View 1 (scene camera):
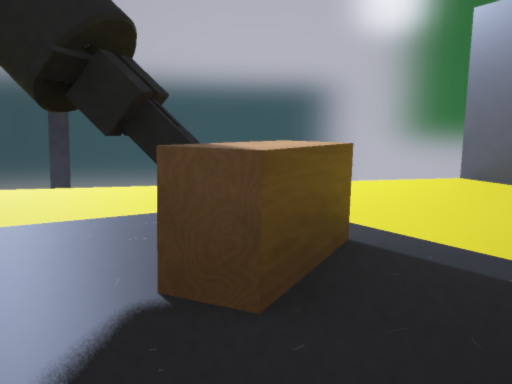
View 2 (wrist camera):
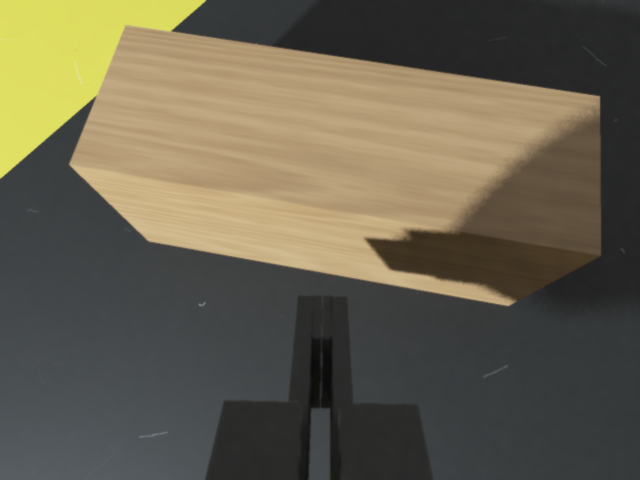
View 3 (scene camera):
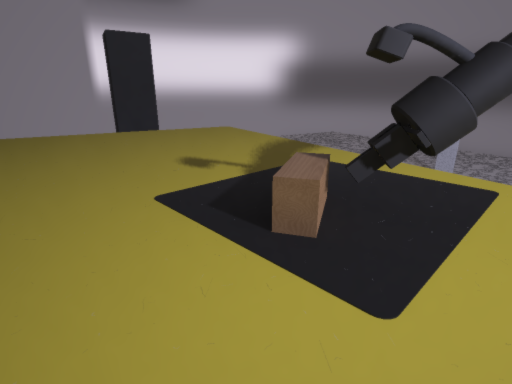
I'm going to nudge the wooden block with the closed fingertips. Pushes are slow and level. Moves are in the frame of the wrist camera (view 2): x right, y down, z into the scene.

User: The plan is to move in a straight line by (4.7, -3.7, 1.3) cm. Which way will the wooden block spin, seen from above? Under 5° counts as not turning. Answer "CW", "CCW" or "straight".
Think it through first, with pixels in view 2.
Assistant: The push goes from (322, 330) to (483, 196).
In view 2, it goes mostly right.
The center of mass is at (337, 180). Projected to the push's height, it's at (339, 149).
The push's line passes below the center of mass.
Pushing right, below the center of mass, turns it counterclockwise.
Answer: CCW

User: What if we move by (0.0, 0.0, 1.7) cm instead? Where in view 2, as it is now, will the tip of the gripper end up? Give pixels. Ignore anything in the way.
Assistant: (321, 319)
